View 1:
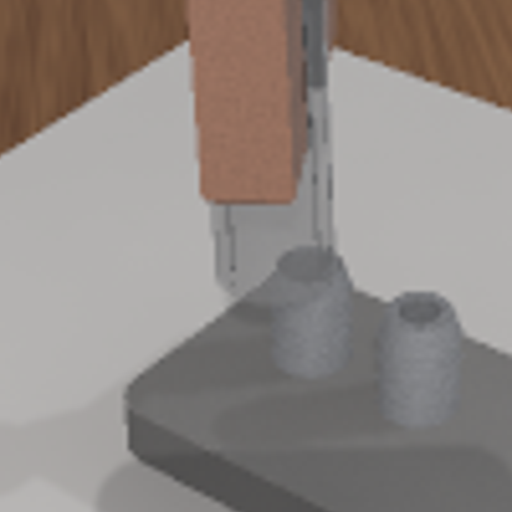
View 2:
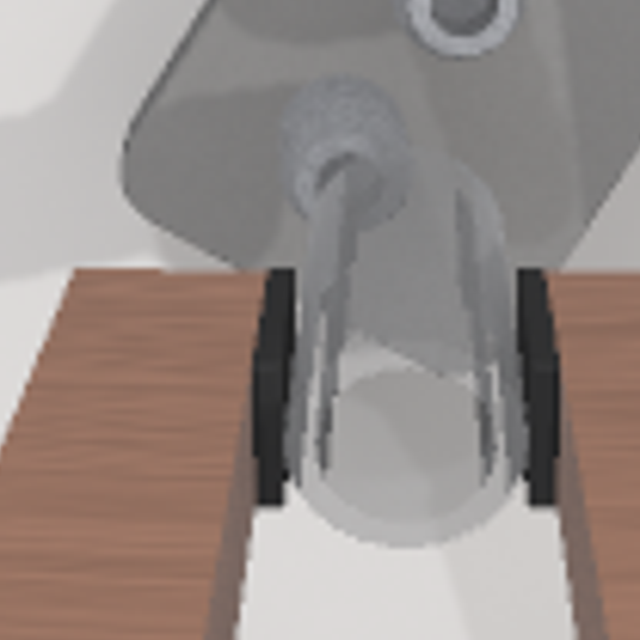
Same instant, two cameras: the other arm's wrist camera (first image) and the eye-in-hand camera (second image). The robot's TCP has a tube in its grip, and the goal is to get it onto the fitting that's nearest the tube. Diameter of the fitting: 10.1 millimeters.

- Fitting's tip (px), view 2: (349, 185)
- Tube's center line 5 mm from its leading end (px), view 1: (274, 238)
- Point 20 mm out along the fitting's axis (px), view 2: (363, 278)
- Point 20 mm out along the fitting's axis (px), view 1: (306, 123)
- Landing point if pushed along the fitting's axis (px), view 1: (276, 282)
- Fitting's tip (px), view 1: (310, 263)
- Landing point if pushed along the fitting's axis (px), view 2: (405, 228)

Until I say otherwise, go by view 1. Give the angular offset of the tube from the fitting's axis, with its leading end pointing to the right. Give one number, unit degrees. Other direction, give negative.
1

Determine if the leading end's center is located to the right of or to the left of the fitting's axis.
Left
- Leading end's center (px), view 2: (406, 233)
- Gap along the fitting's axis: 1 mm
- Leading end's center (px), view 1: (276, 274)

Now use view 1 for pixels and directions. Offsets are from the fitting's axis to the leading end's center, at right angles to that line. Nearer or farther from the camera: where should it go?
farther

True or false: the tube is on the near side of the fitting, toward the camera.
True

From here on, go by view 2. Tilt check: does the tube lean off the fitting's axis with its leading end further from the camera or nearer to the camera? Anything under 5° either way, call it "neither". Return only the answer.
neither
